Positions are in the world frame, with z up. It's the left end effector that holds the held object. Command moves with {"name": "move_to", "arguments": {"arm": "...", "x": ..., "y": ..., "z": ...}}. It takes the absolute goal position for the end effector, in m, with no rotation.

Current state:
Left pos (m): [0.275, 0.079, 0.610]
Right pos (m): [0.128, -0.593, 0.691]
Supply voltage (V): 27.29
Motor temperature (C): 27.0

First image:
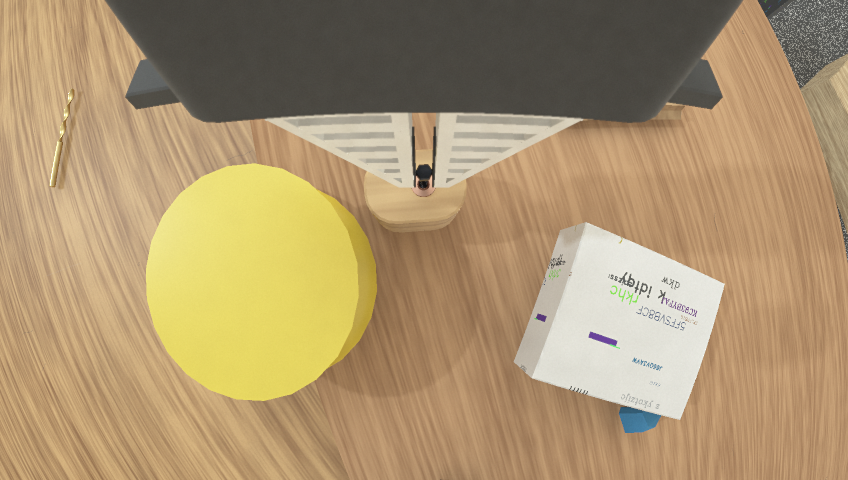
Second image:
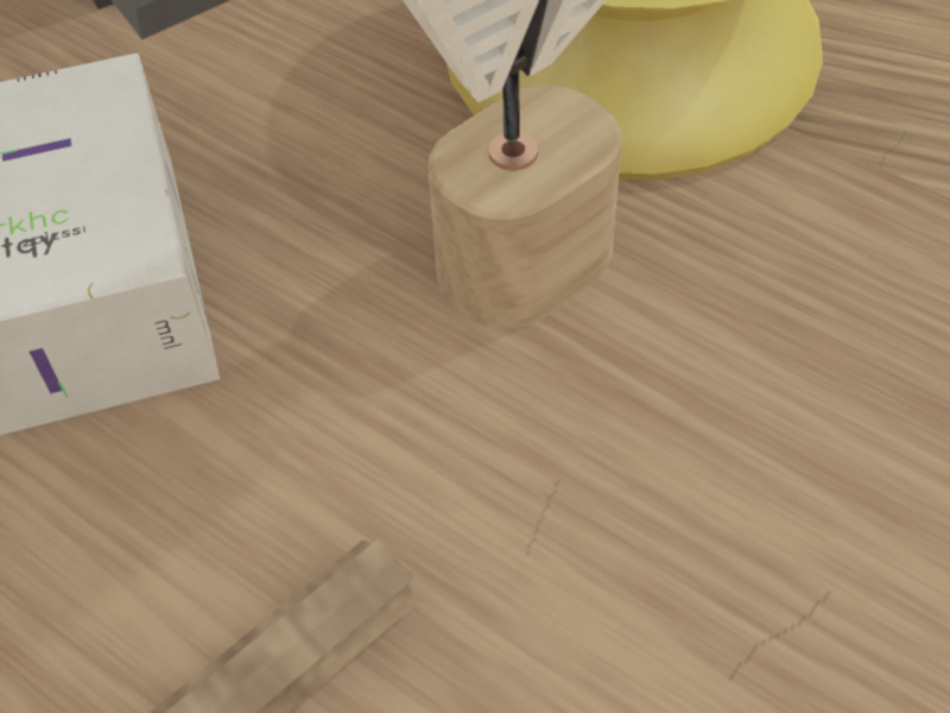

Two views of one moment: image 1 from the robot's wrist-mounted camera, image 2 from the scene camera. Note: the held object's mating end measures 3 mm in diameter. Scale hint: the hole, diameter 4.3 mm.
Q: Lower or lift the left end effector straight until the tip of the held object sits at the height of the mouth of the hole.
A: {"name": "move_to", "arguments": {"arm": "left", "x": 0.275, "y": 0.079, "z": 0.607}}

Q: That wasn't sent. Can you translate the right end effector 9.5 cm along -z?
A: {"name": "move_to", "arguments": {"arm": "right", "x": 0.128, "y": -0.593, "z": 0.596}}
